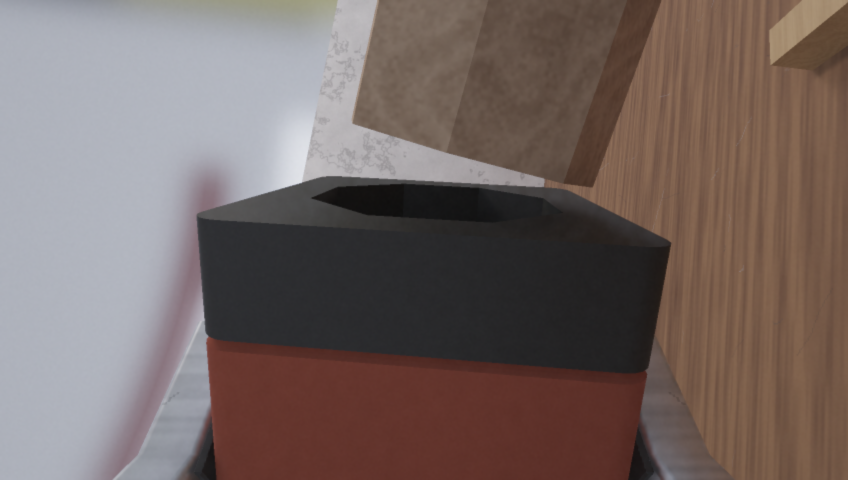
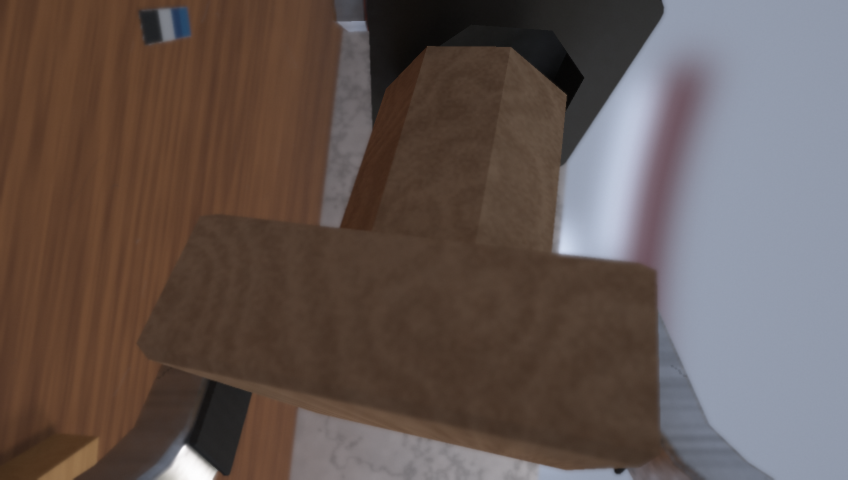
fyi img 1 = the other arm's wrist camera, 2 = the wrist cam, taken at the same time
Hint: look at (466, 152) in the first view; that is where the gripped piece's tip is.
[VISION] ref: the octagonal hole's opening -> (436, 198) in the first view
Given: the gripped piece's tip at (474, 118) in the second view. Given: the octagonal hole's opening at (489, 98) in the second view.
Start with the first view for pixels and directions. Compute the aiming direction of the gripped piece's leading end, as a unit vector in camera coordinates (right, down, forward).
[-0.26, 0.93, 0.25]
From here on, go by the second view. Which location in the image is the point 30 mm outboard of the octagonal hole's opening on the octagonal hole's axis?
(503, 257)
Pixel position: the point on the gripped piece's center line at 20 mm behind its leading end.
(452, 223)
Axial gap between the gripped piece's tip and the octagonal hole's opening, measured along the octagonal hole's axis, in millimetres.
6.0 mm
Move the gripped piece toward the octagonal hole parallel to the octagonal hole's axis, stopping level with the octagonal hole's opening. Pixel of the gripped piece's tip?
(472, 90)
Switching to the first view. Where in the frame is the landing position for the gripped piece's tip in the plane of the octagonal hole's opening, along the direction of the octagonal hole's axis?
(463, 201)
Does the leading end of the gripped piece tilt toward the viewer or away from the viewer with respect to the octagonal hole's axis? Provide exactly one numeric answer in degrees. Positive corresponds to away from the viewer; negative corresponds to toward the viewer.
1
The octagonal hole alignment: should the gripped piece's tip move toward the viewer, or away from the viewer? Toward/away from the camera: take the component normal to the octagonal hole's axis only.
Away
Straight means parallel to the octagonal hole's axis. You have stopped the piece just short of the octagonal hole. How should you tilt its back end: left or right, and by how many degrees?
Left, 12°
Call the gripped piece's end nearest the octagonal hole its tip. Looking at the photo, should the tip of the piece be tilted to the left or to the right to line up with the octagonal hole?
To the right.
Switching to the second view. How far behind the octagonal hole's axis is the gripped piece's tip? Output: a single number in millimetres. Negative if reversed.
-2.4
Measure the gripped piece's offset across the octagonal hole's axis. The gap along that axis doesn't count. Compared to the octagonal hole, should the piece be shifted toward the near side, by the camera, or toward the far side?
Toward the far side, 2.4 mm.
